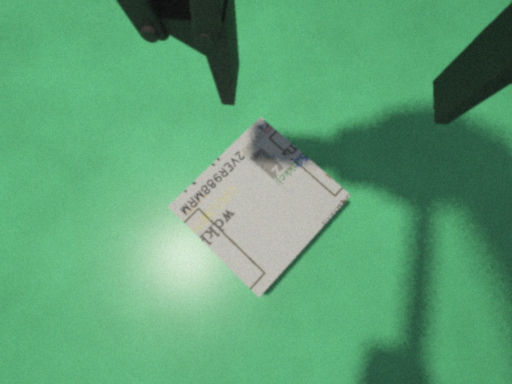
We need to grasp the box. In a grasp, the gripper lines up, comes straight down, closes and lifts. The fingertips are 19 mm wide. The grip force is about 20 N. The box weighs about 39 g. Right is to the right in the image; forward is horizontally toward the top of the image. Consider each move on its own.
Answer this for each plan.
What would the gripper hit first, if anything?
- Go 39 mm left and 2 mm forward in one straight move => Nothing
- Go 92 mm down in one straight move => The box
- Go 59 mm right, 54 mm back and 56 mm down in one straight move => Nothing
